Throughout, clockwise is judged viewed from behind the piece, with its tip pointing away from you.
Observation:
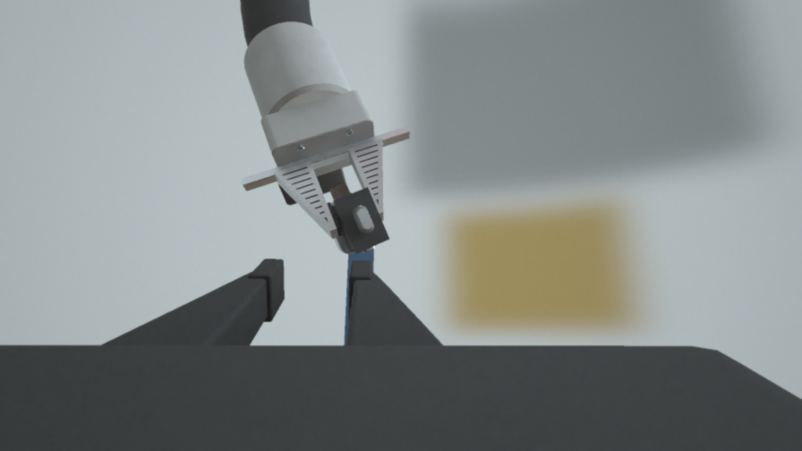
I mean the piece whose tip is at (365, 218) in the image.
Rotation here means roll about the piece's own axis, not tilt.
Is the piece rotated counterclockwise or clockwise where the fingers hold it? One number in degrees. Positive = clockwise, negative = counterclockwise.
3
